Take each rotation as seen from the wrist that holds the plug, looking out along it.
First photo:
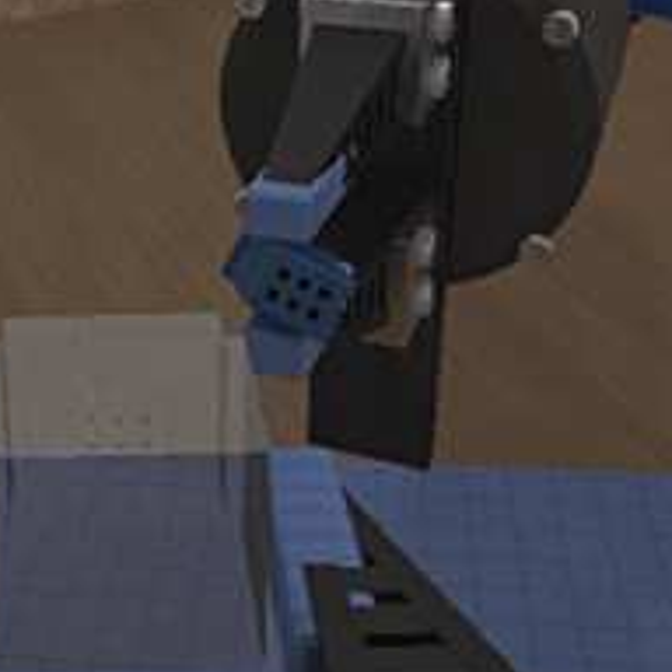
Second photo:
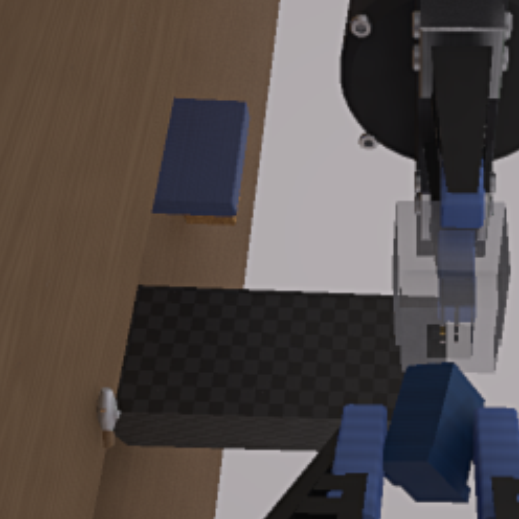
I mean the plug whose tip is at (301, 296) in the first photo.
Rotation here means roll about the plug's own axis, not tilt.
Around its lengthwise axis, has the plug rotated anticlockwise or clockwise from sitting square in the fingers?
anticlockwise
